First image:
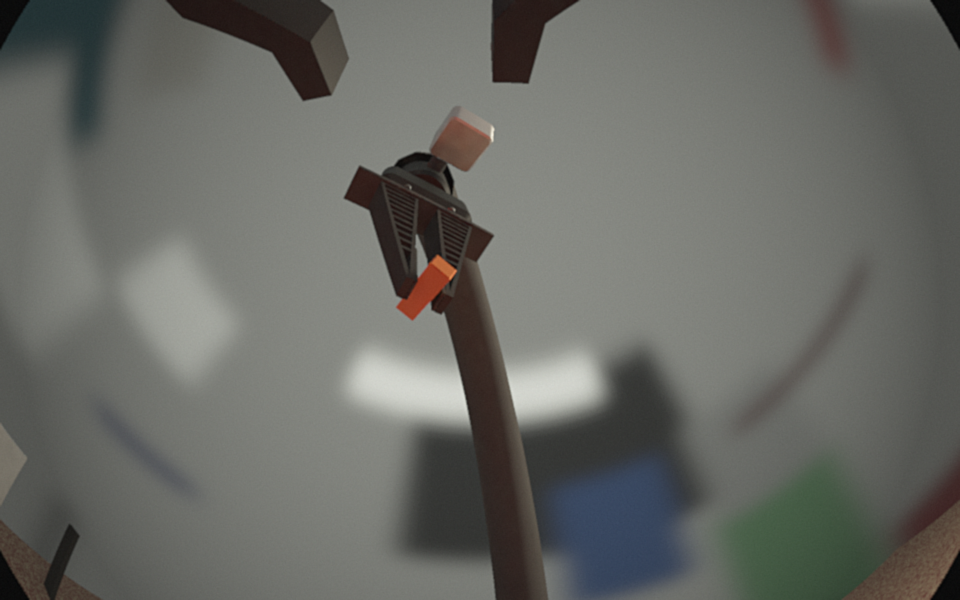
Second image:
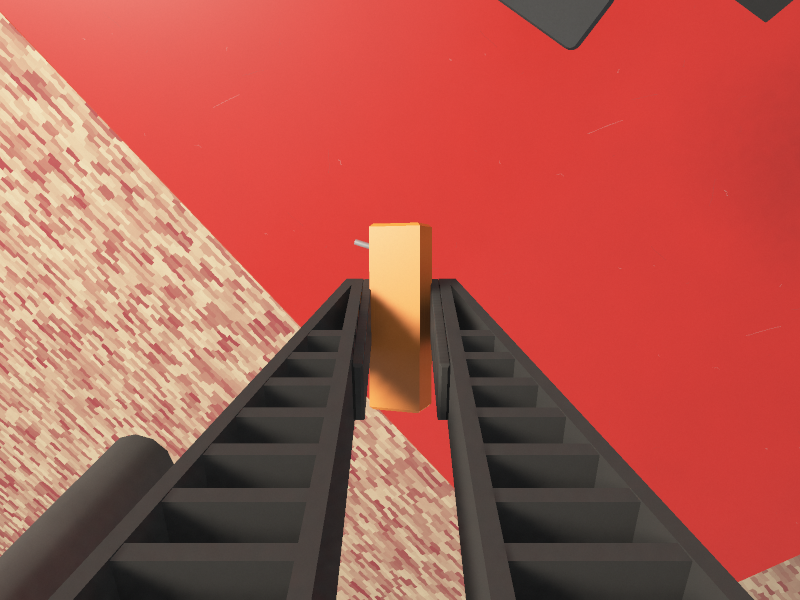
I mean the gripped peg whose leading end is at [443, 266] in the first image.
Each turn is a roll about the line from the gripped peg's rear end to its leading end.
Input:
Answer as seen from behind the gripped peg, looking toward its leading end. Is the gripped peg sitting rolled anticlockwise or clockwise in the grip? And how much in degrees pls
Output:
21° anticlockwise
